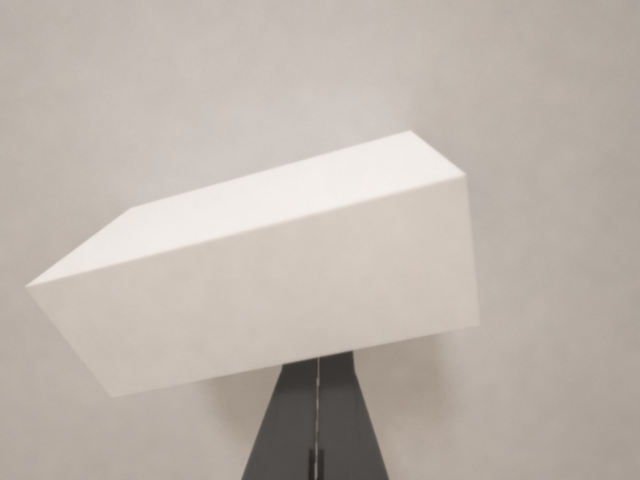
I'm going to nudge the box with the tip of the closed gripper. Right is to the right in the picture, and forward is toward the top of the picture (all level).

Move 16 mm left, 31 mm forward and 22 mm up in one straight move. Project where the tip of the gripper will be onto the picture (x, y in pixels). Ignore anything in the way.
(244, 308)

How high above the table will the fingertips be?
29 mm

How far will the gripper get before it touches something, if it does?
About 19 mm

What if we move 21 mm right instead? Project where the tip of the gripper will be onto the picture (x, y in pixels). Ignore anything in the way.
(384, 344)

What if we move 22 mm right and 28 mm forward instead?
(394, 269)

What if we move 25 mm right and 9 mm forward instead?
(400, 322)

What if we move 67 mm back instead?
(319, 469)
